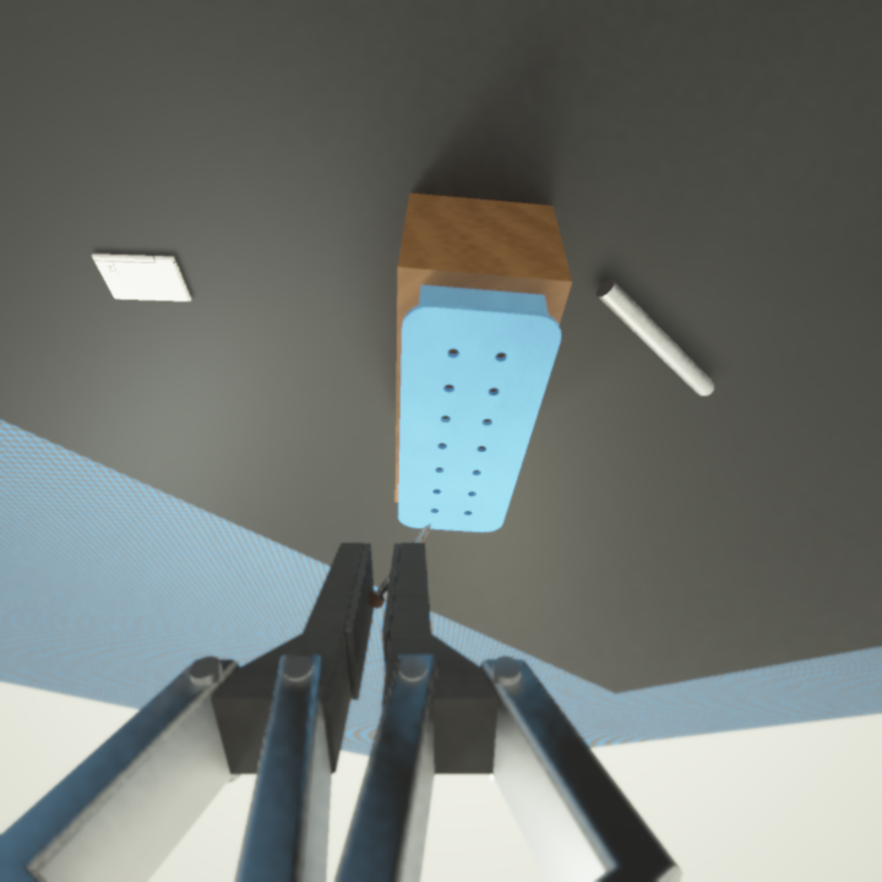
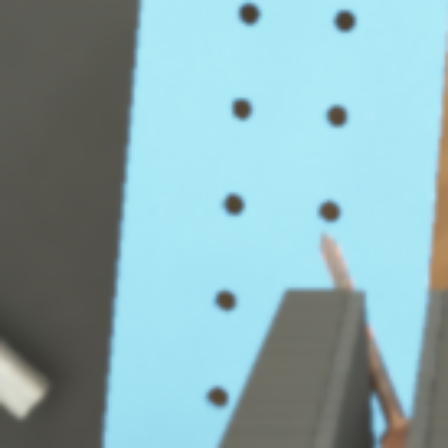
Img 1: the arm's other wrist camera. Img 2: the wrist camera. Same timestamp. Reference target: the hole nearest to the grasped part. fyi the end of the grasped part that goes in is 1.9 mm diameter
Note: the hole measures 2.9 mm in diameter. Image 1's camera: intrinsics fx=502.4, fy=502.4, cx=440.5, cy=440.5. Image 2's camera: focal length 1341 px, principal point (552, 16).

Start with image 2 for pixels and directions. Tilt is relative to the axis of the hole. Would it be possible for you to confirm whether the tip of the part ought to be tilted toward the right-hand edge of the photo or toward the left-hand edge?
It ought to be tilted toward the right-hand edge.

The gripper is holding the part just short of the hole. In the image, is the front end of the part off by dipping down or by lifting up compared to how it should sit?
up

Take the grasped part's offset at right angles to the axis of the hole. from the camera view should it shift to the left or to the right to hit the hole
to the left
